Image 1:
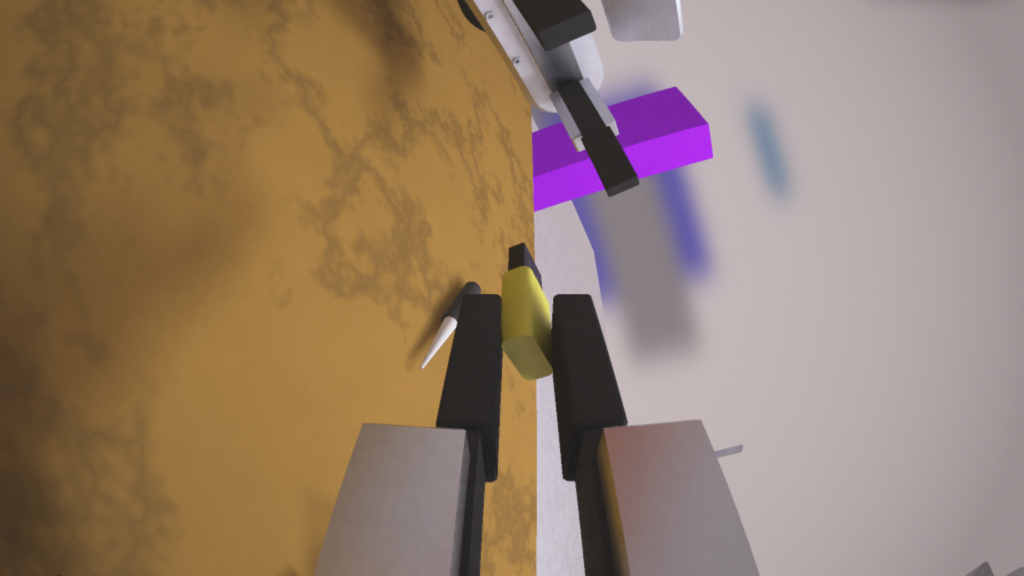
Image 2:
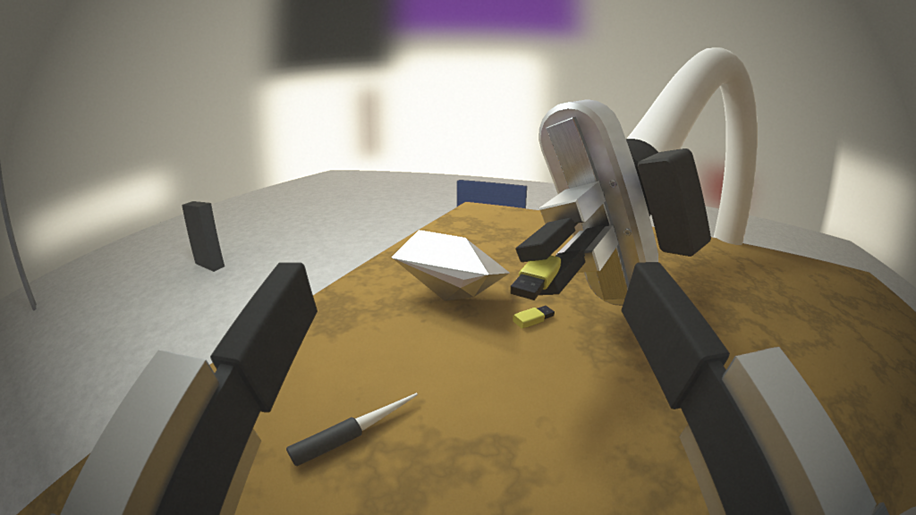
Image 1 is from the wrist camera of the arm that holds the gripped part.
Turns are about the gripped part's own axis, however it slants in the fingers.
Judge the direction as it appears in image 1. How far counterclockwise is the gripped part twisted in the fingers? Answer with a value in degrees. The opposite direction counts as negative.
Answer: 24

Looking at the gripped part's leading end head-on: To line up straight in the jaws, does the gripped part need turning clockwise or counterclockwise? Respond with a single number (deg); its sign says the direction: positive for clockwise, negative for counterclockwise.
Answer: -24

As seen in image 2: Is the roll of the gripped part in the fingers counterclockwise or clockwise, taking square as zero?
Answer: clockwise

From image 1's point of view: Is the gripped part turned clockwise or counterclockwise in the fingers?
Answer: counterclockwise
